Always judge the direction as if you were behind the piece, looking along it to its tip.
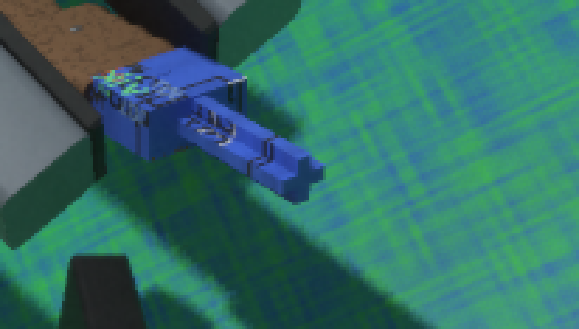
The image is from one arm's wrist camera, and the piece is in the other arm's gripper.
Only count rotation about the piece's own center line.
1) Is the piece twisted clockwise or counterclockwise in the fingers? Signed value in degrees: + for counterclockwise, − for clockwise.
25.5
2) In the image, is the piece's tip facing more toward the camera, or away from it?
toward
